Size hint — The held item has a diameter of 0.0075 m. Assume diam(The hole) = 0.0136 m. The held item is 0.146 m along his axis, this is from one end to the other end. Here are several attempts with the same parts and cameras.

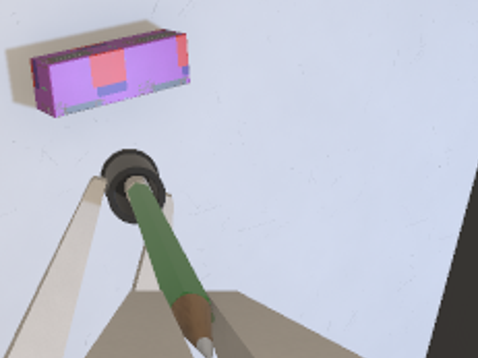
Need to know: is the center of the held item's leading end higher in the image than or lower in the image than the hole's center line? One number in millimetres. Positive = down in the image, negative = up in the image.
-3.0
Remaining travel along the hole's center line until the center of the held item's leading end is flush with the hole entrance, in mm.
Unclear from nearly end-on: probably 0 to 7 mm. A look from the side would help.

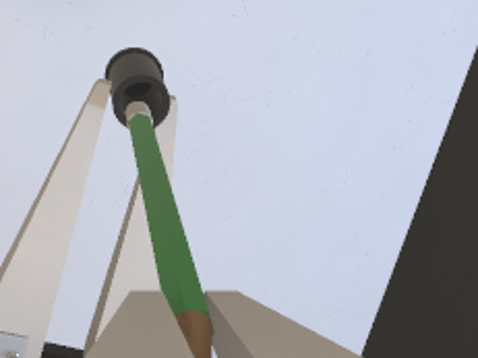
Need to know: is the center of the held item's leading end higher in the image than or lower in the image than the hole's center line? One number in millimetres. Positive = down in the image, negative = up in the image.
0.7
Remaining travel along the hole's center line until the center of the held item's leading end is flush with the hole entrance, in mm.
Unclear from nearly end-on: probably 0 to 14 mm. A look from the side would help.
